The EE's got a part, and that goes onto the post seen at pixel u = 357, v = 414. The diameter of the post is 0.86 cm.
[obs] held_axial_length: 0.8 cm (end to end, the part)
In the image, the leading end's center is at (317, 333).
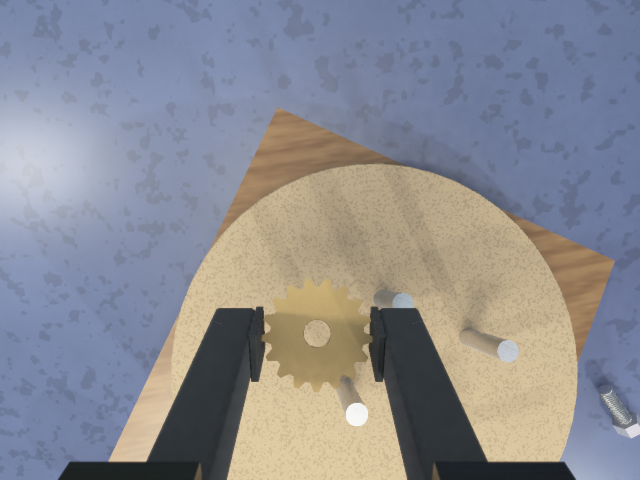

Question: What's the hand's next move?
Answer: Swing the part's rear end 3.2° to the right and 6.7° toward the bottom of the picture, pivoting on its leading end. Shift the part 16.4 mm to the right and 33.2 mm toward the bottom of the picture. Then guide it straight on.
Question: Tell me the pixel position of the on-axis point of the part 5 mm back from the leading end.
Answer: (317, 333)
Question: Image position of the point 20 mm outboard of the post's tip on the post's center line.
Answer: (366, 434)
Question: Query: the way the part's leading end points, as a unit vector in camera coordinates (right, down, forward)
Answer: [0.00, 0.21, 0.98]
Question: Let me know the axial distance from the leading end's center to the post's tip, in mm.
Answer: 20.4 mm
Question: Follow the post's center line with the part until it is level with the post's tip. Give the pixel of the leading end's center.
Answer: (314, 326)
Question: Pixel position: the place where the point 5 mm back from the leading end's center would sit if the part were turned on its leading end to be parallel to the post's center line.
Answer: (318, 335)
